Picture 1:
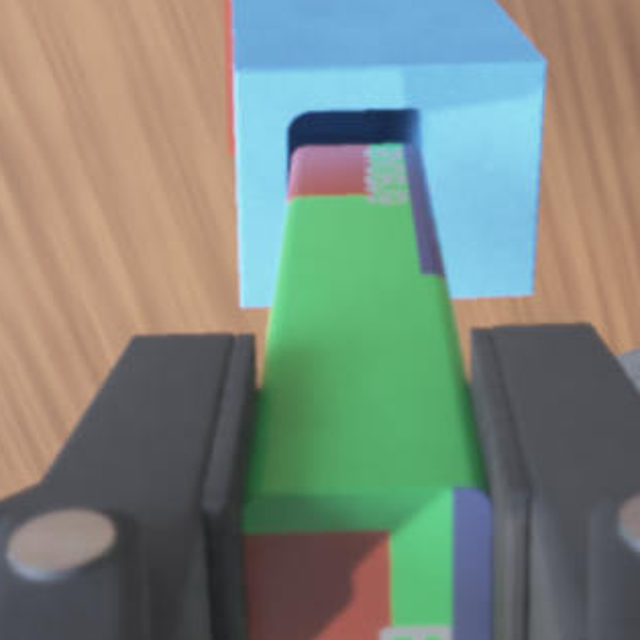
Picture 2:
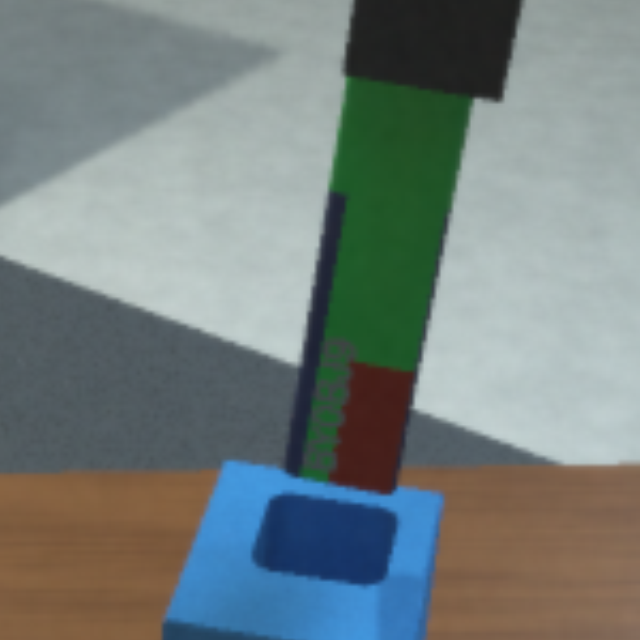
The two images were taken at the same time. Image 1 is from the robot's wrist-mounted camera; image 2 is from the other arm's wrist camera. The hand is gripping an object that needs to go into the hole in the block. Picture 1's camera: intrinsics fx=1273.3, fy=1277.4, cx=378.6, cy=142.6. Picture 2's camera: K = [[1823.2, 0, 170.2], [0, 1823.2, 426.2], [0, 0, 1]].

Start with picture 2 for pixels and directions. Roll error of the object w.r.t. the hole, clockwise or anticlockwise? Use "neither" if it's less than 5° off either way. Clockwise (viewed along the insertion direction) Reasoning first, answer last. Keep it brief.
Across its leading end, its midline runs from [289, 448] to [400, 470]
Matched to the hole, that would run from [289, 447] to [399, 470]
So it's rolled about 1° anticlockwise
So: neither
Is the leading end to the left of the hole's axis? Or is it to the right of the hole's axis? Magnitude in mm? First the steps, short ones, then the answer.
Leading end at [344, 459], hole at [325, 537]
Gap along the axis ≈ 11.8 mm
Pushed straight in, it lands at [337, 533]
Its miss has a component of 11.4 px to the right
Scale that way ≈ 7.74 px/mm
Offset = 11.4 / 7.74 = 1.5 mm
So: right, 1.5 mm
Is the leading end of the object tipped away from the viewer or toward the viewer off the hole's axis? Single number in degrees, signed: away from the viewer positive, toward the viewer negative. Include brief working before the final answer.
Leading end at [344, 459]
30 mm back along its center line: [383, 241]
If it were straight, that would be at [363, 247]
The difference has a component of 9.9 px away from the viewer
At about 3.9 px/mm, that's 9.9 / 3.9 = 2.5 mm
Its rear end leans asin(2.5 / 30) = 5° that way, so its leading end points toward the viewer
So: -5
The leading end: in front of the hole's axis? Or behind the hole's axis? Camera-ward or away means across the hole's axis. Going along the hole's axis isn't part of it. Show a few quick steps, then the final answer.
Picture 2: leading end at [344, 459], hole at [325, 537]
Picture 1: leading end at [359, 207], hole at [360, 179]
Let g be the gap along the axis, d the offset away from picture 2's camera, and s the offset to the right in picture 2
s ≈ 1.5 mm
In picture 2 it looks 10.1 mm out along the axis: 0.8 g + 0.59 d = 10.1
In picture 1 it looks -0.9 mm across the axis (right is positive): -0.99 d + 0.15 s = -0.9
Solving: g = 11.8 mm, d = 1.1 mm
So: behind
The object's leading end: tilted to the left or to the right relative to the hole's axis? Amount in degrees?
left, 4°
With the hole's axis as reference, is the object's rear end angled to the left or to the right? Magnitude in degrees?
right, 4°
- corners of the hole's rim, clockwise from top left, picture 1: [285, 111], [435, 107], [431, 243], [287, 249]
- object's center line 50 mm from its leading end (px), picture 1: [365, 434]
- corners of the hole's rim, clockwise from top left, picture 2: [272, 490], [401, 510], [383, 589], [246, 567]
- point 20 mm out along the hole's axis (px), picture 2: [337, 407]
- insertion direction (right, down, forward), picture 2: [-0.02, 0.84, 0.55]
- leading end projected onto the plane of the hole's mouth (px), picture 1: [349, 168]
